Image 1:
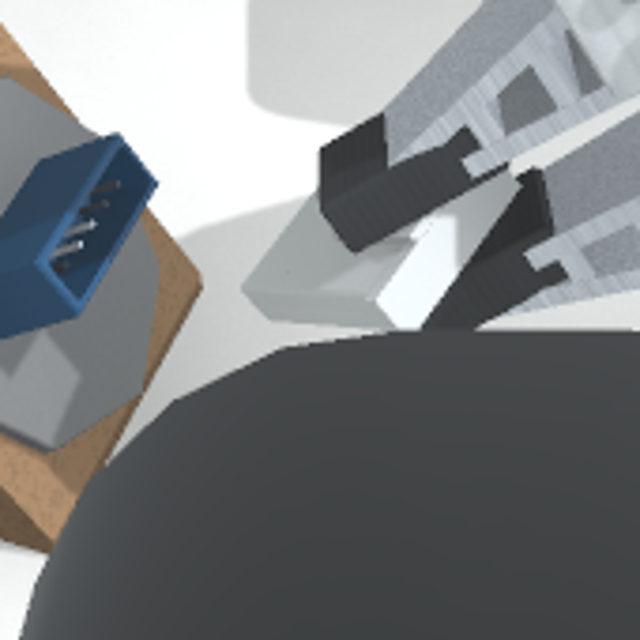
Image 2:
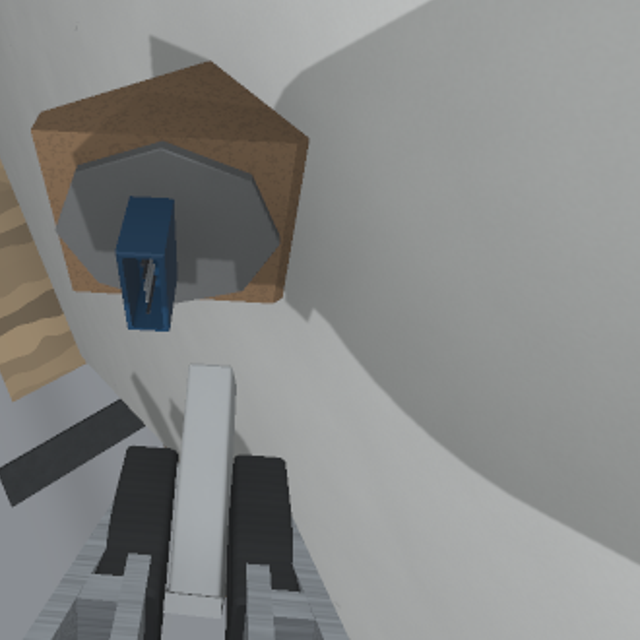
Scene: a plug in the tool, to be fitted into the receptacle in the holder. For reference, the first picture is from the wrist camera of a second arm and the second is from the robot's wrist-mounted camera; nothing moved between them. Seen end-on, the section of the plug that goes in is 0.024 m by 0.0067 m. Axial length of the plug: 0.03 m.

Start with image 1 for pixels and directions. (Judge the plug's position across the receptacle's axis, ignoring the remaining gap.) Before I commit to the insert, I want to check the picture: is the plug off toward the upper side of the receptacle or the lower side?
It's off toward the lower side in the picture.
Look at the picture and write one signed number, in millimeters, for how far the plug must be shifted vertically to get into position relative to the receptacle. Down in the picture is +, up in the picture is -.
-10 mm
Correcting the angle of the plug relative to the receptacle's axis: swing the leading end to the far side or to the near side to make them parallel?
Near side
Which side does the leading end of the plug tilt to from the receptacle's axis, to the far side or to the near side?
Far side
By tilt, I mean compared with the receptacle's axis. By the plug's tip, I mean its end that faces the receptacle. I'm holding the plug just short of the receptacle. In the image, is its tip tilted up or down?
Up
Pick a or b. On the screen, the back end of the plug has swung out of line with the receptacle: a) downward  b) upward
a
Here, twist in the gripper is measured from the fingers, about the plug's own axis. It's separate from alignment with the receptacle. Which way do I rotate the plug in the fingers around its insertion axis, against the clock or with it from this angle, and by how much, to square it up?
With the clock, 4°
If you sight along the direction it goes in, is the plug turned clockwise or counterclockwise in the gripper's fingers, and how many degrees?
Counterclockwise, 4 degrees
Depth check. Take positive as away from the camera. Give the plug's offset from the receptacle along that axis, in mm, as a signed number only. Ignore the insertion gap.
+15
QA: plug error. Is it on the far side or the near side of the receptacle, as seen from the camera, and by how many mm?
Far side, 15 mm
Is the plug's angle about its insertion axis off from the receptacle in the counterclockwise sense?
Yes.
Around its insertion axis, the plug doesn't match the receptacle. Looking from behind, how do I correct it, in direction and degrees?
Clockwise by 3°
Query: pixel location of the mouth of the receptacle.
(101, 221)
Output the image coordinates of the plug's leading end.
(304, 237)
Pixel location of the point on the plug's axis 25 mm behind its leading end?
(424, 241)
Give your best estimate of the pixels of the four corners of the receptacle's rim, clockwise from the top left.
(121, 143), (152, 182), (79, 302), (46, 263)
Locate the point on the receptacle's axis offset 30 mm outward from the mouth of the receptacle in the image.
(272, 164)
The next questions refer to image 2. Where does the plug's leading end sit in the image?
(215, 374)
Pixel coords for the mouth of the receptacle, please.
(144, 296)
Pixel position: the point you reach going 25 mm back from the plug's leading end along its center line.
(203, 551)
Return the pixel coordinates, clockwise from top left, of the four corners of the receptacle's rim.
(121, 257), (157, 259), (163, 329), (132, 327)
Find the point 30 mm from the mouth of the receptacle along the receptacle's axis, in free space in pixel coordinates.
(115, 444)
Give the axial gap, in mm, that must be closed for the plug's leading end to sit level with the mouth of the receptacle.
20 mm
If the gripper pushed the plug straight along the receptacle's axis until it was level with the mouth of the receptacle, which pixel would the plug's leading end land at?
(221, 279)
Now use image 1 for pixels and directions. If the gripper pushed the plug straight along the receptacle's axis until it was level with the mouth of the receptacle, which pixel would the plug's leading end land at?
(191, 271)
